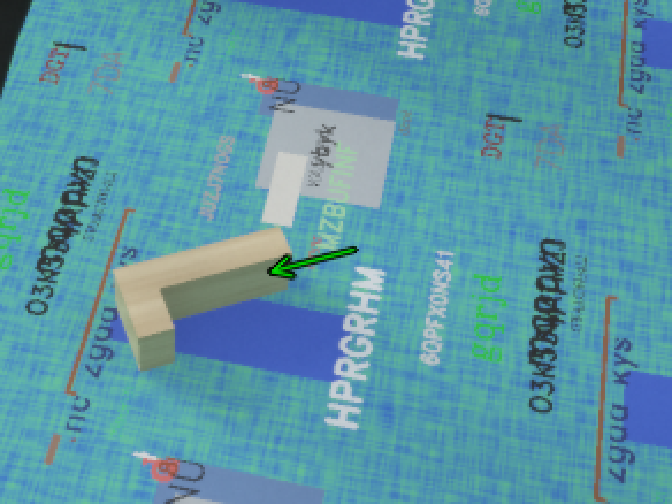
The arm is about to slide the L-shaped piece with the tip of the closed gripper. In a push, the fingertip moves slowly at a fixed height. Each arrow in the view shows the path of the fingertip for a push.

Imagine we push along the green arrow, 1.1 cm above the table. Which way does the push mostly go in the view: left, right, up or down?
left

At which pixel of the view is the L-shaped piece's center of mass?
(191, 290)

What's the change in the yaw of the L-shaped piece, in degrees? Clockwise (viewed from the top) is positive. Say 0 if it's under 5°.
0
